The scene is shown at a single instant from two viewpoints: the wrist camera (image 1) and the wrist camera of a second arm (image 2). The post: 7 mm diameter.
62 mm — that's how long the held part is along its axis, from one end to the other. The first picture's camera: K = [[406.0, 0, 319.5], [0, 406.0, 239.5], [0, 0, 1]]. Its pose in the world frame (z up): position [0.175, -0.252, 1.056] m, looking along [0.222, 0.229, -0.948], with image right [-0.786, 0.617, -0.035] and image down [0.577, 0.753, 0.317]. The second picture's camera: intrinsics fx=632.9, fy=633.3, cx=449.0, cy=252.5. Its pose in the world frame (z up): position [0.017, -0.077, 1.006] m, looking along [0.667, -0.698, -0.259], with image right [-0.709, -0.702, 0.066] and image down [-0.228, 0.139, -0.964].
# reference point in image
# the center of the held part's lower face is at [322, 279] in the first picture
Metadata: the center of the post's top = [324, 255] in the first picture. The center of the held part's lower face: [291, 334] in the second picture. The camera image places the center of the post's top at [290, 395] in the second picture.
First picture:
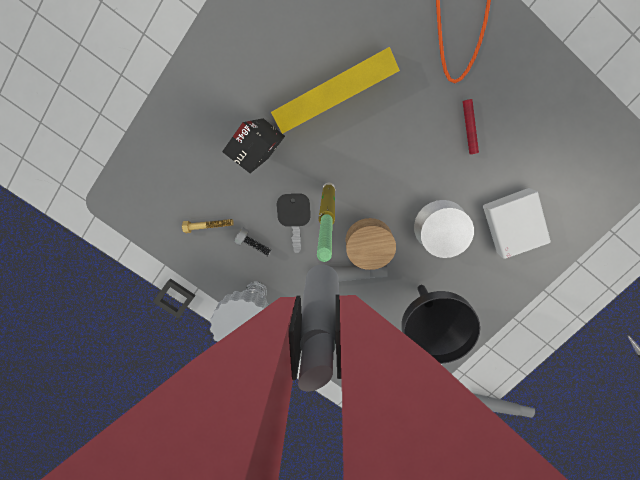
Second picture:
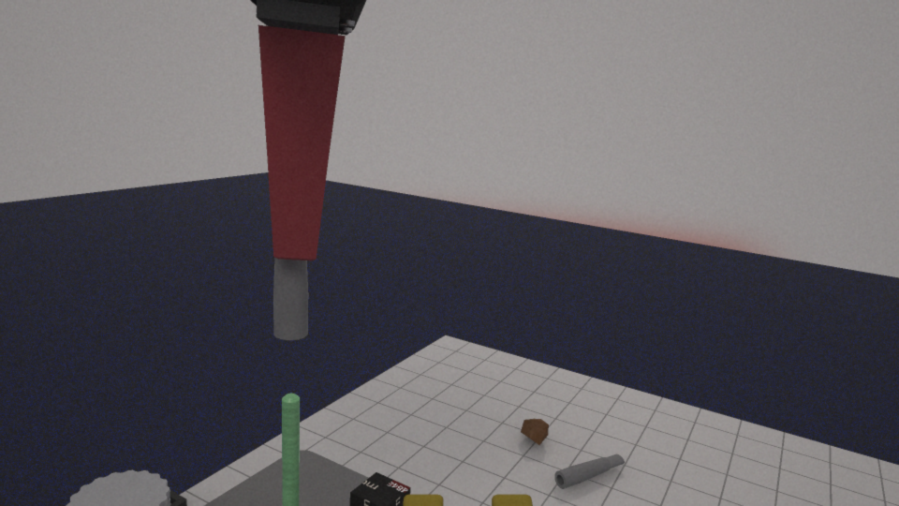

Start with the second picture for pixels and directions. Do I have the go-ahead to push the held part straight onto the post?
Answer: Yes. It's lined up and straight, so slide it straight on.
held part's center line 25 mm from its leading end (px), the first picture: [320, 309]
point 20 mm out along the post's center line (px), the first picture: [322, 272]
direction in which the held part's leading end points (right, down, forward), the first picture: [0.03, -0.32, 0.95]
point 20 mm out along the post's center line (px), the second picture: [290, 349]
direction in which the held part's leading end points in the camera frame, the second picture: [-0.06, 0.96, 0.26]
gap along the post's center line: 26.6 mm
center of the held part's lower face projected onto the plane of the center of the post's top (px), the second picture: [290, 395]
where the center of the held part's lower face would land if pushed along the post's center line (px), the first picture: [324, 255]
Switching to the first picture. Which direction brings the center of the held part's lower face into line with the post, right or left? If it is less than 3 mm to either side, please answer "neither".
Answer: neither
